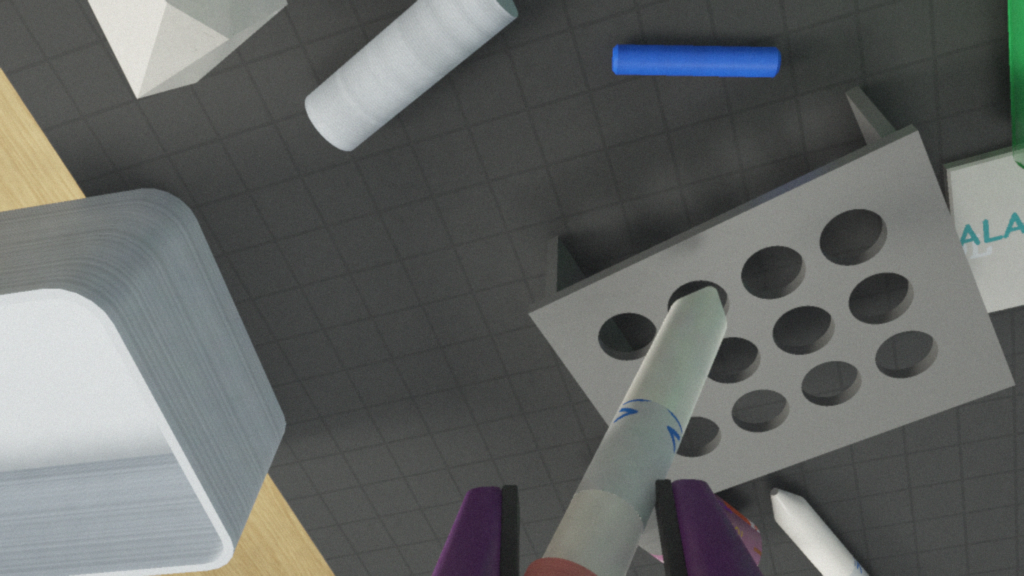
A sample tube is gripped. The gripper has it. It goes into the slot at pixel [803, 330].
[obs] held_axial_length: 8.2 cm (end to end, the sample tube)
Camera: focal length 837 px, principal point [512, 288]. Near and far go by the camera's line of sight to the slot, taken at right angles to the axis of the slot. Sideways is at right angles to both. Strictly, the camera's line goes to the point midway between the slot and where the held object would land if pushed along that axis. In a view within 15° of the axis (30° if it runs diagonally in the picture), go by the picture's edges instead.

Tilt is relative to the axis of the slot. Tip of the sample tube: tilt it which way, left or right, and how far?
21° to the left
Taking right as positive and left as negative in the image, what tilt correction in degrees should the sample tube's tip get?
-21°
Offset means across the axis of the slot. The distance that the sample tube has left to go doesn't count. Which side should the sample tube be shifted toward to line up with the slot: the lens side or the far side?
the far side
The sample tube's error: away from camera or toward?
Toward the camera.
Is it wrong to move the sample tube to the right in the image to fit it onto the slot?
No
